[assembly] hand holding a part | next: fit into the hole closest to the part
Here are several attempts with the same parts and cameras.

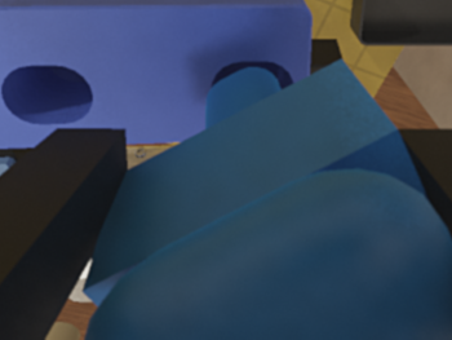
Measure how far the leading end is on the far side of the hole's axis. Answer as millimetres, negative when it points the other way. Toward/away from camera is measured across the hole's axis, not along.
-0.4
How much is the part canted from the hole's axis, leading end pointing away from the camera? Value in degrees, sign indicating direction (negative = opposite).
0

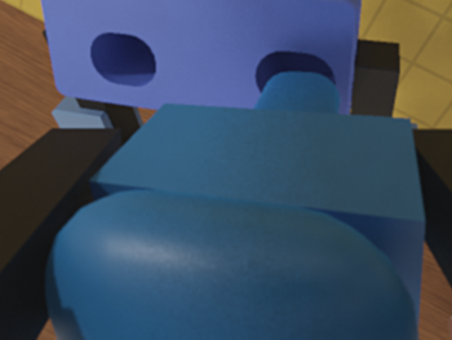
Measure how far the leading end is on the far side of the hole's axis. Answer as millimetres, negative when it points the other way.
0.2
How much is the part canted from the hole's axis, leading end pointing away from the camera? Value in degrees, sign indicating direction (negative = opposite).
-1

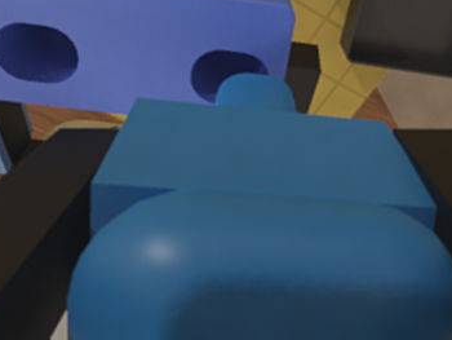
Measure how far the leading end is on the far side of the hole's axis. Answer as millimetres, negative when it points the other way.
0.3
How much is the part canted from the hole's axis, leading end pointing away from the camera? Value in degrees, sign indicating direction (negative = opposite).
1

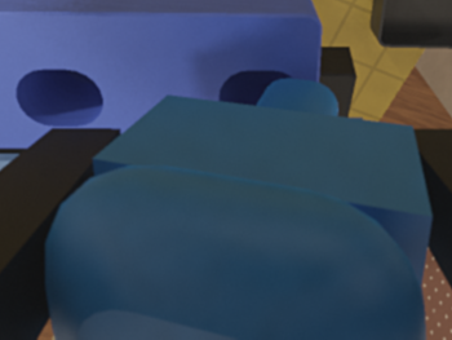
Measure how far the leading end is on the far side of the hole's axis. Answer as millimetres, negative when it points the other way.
0.8
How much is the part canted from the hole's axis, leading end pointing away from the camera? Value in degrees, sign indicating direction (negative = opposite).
6

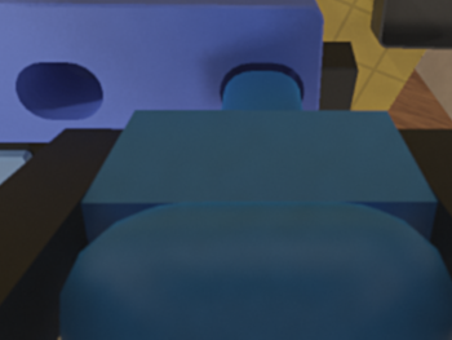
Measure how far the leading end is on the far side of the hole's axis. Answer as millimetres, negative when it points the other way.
0.0
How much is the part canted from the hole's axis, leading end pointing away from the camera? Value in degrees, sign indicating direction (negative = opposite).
0

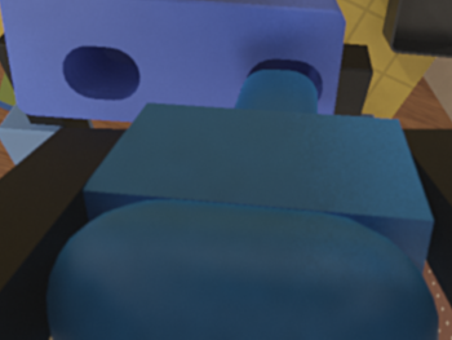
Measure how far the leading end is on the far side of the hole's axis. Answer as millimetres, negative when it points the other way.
-3.5
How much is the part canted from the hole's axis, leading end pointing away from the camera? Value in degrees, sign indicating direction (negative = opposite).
-1

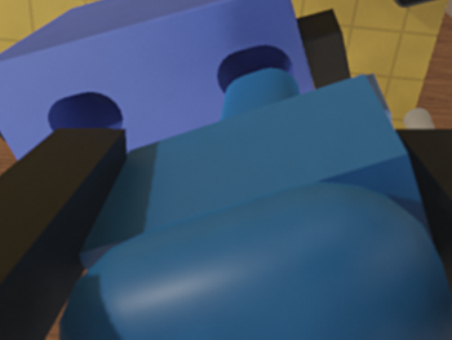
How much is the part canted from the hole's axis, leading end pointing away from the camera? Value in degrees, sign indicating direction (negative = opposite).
0
